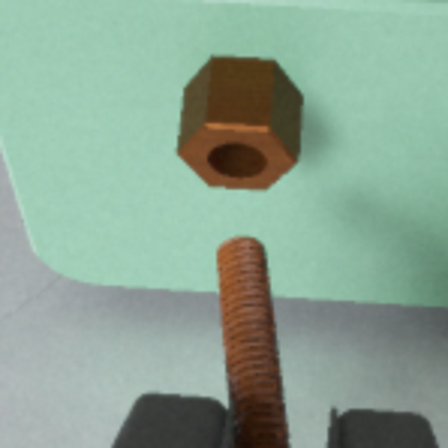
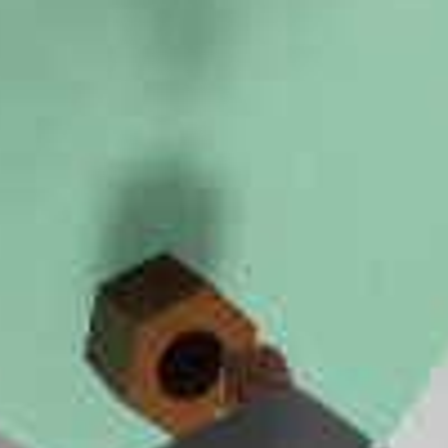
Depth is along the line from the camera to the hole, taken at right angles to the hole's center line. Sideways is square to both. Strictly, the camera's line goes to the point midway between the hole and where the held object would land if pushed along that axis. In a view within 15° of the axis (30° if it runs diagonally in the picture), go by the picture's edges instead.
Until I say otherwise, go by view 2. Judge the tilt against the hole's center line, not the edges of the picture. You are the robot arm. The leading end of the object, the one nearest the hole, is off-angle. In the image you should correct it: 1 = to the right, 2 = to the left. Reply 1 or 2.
2

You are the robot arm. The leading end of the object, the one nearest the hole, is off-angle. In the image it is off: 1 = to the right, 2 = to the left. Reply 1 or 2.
1

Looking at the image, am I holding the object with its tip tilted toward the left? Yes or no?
No

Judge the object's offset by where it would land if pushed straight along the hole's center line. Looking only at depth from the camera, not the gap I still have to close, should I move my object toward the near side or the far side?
Toward the far side.

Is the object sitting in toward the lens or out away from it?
in

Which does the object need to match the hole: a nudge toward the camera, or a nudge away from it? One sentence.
It needs a nudge away from the camera.

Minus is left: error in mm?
3 mm
